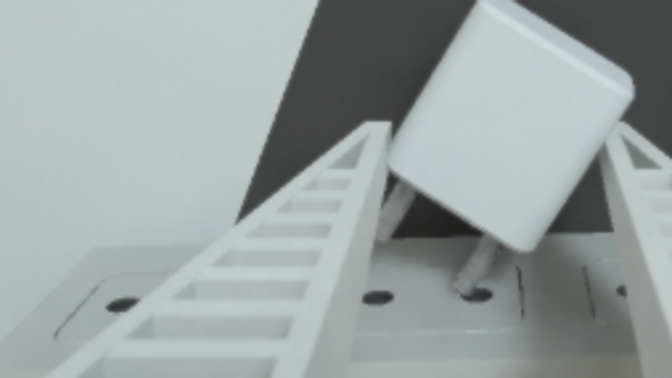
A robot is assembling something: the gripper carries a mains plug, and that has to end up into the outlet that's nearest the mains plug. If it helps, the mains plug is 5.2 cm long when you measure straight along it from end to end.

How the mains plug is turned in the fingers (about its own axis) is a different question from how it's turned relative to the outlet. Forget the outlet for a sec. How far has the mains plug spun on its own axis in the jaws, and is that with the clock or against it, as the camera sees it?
9 degrees with the clock

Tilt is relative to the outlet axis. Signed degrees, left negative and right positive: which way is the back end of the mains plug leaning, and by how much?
+32°

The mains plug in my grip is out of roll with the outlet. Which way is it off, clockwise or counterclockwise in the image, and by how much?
Clockwise, by 8°.

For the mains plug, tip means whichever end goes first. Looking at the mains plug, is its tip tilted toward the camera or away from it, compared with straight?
away

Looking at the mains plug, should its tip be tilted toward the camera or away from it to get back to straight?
toward

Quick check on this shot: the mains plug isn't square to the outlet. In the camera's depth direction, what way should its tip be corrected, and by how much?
Toward the camera, 5°

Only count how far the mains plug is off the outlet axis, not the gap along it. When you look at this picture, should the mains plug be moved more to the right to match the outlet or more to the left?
right

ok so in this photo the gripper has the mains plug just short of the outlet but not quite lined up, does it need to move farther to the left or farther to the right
farther to the right

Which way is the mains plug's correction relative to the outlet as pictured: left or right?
Right
